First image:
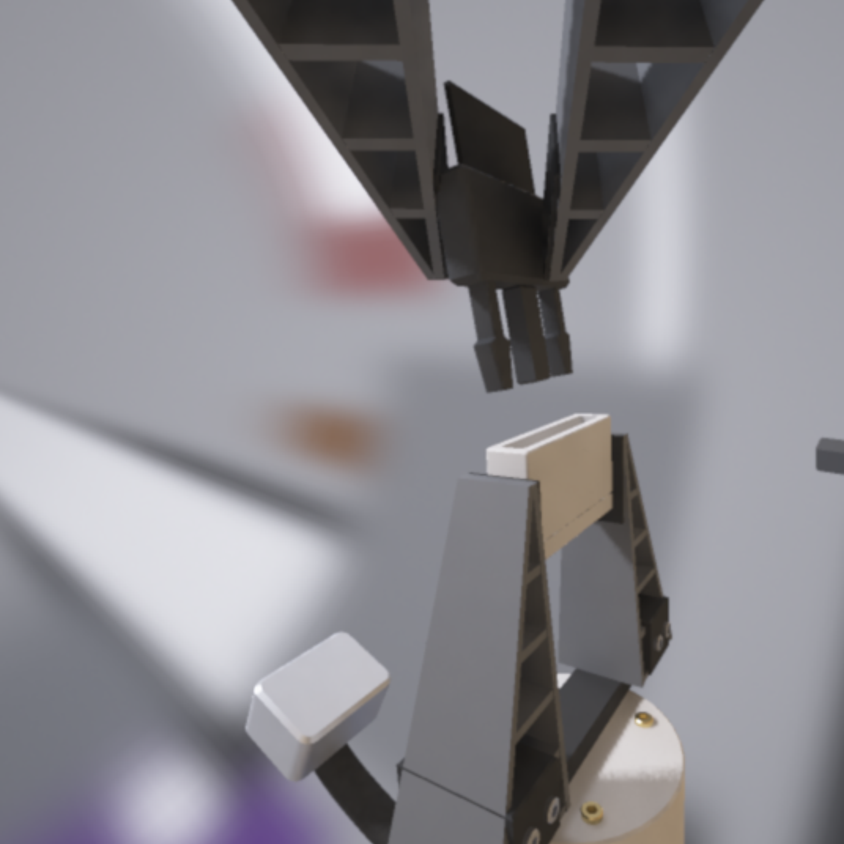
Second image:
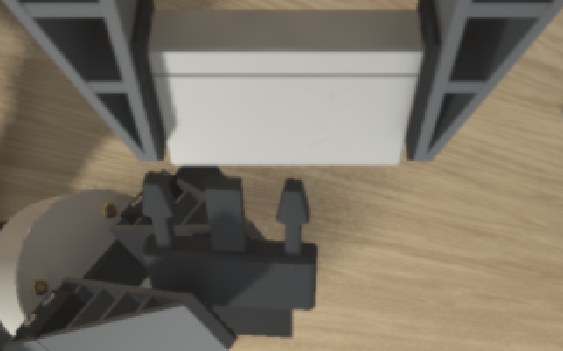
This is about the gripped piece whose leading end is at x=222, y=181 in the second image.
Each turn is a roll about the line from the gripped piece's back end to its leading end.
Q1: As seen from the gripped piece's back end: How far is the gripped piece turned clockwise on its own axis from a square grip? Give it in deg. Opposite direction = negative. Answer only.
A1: 29

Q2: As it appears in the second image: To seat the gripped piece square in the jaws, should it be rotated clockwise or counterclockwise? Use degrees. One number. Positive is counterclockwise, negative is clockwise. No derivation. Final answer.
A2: -29

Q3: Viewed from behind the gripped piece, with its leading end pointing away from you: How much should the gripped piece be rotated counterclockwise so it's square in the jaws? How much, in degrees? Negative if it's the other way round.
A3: 29

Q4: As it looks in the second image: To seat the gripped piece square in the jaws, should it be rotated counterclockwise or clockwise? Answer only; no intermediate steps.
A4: clockwise
